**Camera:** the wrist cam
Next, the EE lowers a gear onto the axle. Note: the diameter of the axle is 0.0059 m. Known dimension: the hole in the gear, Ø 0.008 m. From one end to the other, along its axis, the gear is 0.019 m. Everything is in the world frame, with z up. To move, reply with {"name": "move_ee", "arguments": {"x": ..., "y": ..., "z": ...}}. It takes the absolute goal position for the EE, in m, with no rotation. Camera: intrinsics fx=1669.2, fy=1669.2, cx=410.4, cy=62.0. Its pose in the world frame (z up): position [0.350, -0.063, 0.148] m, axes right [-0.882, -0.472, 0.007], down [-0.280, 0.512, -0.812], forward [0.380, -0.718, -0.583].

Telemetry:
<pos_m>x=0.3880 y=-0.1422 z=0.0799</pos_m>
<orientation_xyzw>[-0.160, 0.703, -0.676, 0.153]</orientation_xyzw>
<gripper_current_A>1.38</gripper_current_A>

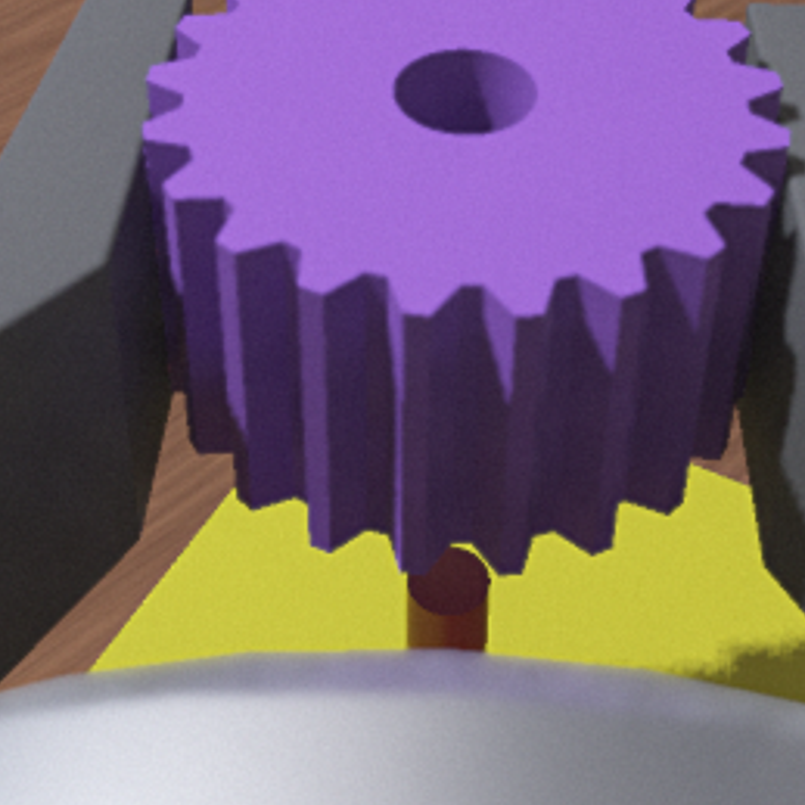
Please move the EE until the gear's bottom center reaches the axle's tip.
{"name": "move_ee", "arguments": {"x": 0.3879, "y": -0.1421, "z": 0.0565}}
